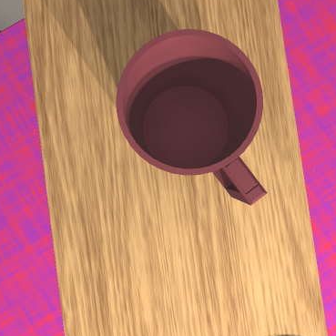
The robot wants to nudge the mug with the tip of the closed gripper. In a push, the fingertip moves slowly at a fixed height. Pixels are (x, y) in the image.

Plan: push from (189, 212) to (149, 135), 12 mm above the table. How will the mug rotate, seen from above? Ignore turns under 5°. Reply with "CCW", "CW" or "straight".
CW
